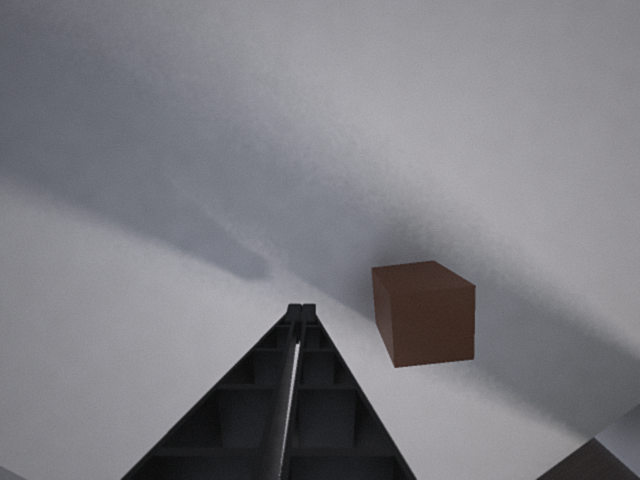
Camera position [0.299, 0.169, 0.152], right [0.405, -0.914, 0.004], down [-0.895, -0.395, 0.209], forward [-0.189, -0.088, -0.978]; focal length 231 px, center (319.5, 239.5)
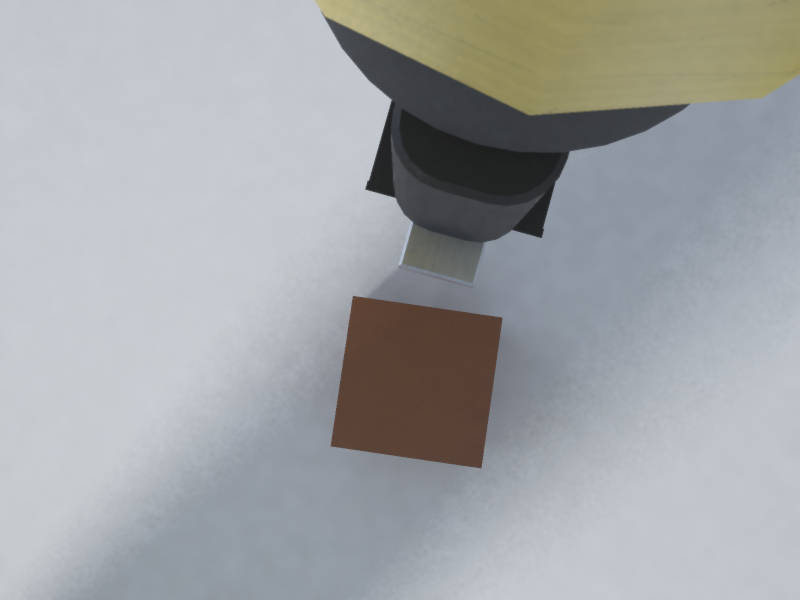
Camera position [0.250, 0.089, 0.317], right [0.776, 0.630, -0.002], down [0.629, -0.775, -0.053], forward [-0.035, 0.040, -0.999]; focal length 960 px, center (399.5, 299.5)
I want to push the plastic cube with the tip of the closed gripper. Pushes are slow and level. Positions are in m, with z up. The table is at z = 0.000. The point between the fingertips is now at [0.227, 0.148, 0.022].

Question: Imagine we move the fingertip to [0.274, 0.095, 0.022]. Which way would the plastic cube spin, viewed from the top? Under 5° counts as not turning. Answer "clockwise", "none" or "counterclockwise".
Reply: clockwise

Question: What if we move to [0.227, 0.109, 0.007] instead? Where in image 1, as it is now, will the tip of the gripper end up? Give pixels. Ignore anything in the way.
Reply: [356, 323]

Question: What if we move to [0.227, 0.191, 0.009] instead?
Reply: [243, 279]

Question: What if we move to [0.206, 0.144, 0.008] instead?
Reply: [298, 331]

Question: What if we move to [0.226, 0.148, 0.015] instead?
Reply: [302, 308]
